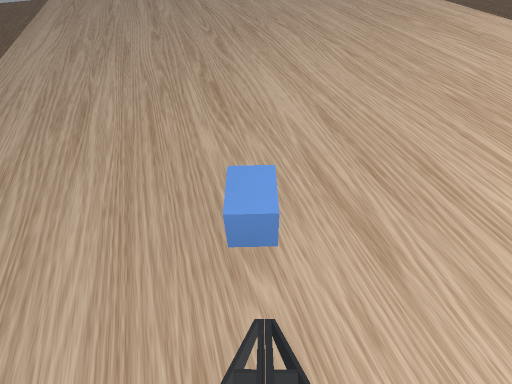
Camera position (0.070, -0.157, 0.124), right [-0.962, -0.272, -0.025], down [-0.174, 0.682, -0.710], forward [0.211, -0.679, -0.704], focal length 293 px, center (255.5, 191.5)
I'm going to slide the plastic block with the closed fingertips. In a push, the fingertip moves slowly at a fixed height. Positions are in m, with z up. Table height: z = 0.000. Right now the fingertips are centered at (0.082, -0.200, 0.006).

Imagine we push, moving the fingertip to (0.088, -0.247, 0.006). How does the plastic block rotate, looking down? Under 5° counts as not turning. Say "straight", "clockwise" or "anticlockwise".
anticlockwise
